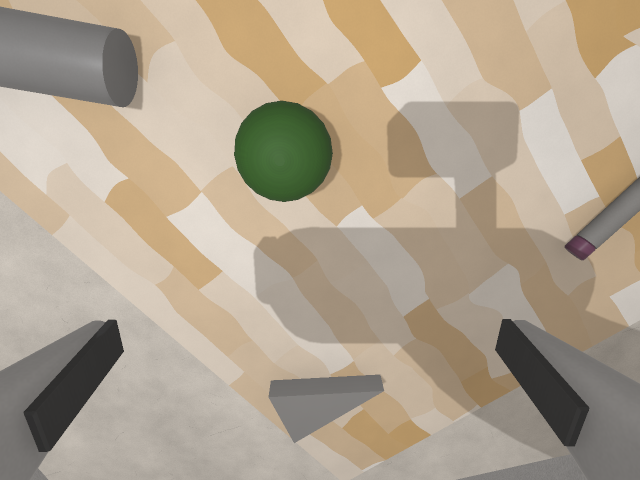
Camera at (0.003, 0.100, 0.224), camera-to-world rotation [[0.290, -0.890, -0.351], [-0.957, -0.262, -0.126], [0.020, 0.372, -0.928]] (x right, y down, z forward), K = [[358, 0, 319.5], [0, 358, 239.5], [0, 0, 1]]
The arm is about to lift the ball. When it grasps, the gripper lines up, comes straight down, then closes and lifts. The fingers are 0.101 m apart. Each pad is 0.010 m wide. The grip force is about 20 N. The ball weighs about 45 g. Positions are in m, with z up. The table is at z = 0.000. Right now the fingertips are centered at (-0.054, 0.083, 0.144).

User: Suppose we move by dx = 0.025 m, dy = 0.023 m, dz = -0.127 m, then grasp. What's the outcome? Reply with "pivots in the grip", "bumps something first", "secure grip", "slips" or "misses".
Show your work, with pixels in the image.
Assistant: Open fingertips: (196, 150) and (375, 152)
Their height above the table: 0.017 m
Way in: clear.
The fingers overlap it by 0.036 m from their tips.
Width at the pads: 0.052 m
Once gripped, the pads press on it head-on.
Weight: about 45 g
Center of mass: (283, 152), 0.001 m horizontally from the middle of where it's gripped
The pads can hold that.
Answer: secure grip

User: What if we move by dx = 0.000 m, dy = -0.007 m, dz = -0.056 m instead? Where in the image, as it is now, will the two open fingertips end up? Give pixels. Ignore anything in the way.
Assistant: (205, 254) and (447, 254)

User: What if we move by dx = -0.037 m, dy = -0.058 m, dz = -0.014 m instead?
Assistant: (296, 430) and (573, 427)

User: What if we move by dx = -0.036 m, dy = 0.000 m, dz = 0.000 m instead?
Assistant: (109, 431) and (442, 428)

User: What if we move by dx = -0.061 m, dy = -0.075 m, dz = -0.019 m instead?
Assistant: (321, 469) and (569, 466)

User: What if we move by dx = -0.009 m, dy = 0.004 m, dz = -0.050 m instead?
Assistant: (170, 274) and (419, 274)

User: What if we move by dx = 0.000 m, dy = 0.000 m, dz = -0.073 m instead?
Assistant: (200, 235) and (421, 236)
